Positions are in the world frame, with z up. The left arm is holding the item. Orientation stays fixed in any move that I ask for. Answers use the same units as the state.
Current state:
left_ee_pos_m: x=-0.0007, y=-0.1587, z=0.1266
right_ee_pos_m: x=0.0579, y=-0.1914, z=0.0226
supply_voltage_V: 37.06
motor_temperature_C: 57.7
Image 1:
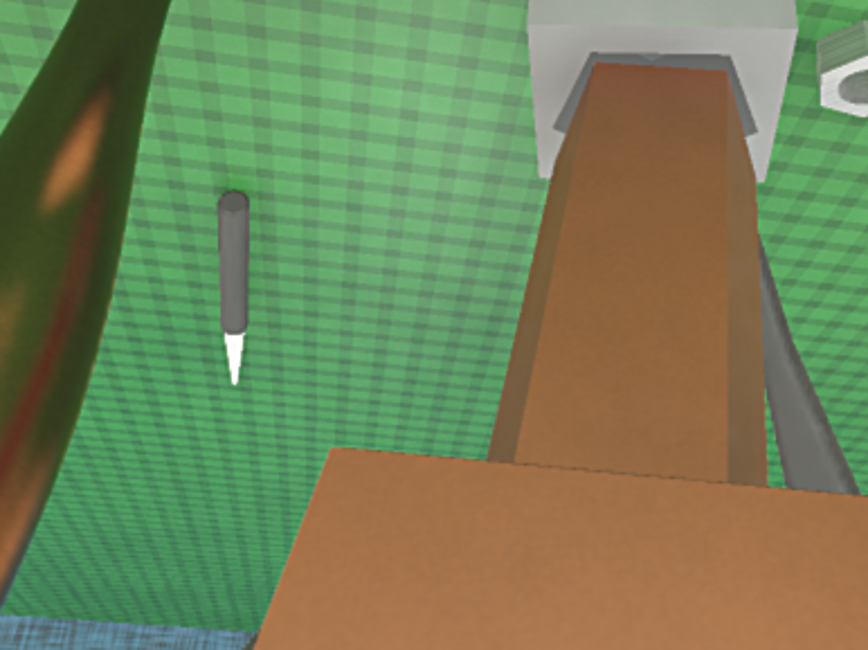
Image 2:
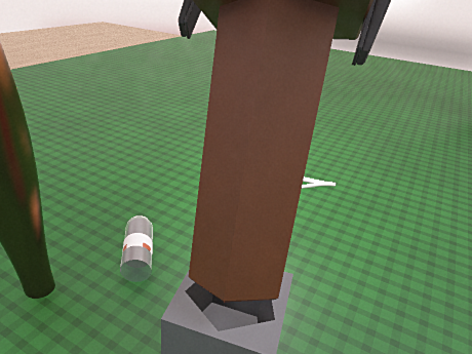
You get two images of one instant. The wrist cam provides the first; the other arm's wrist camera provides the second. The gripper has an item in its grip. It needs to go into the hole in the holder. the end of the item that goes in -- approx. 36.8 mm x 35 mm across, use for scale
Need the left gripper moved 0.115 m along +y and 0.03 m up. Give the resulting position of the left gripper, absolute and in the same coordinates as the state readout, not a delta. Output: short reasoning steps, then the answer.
Now at x=-0.0007, y=-0.1587, z=0.1266
Move by x=0.0000, y=0.1150, z=0.0300
x: -0.0007 + 0.0000 = -0.0007
y: -0.1587 + 0.1150 = -0.0437
z: 0.1266 + 0.0300 = 0.1566
Final answer: x=-0.0007, y=-0.0437, z=0.1566
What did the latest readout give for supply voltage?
37.06 V
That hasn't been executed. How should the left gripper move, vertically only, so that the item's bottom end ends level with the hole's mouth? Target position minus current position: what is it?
x=0.0000, y=0.0000, z=-0.0062
